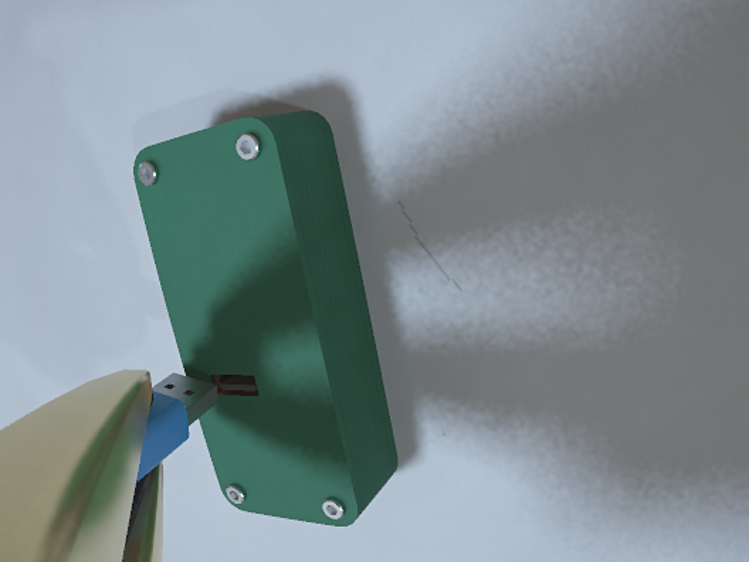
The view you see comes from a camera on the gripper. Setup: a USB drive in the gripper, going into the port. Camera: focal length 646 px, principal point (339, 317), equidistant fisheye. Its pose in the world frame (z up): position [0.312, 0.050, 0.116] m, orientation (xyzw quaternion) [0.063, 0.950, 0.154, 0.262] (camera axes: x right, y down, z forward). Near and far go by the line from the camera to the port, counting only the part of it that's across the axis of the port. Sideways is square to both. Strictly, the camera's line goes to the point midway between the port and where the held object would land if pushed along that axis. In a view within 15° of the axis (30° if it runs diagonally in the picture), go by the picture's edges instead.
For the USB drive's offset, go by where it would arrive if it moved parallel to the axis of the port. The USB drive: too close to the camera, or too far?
Too far

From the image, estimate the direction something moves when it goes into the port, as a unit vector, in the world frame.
[0.00, 0.00, -1.00]

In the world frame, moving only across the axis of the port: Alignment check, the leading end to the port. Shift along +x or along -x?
-x

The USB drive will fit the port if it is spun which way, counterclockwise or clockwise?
counterclockwise

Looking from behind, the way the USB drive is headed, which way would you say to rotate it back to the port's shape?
Counterclockwise.

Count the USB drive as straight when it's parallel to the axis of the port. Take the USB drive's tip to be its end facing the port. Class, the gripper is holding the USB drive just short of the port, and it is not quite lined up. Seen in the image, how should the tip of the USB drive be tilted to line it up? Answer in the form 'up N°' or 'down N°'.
down 4°

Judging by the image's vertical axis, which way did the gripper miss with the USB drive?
Up

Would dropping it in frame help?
Yes

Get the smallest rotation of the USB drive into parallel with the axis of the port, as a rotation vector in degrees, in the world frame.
[2, 4, 0]

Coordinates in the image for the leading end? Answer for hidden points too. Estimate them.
(195, 387)

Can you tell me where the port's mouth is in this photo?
(234, 385)

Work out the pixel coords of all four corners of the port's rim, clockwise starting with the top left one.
(210, 374), (253, 375), (259, 396), (215, 394)

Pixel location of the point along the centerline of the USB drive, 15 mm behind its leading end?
(153, 419)

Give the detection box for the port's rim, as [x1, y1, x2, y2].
[210, 374, 259, 396]

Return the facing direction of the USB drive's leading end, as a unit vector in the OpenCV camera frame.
[0.42, -0.36, 0.83]

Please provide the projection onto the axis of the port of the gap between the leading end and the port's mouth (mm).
2.1 mm

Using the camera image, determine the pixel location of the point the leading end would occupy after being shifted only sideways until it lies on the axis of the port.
(228, 389)
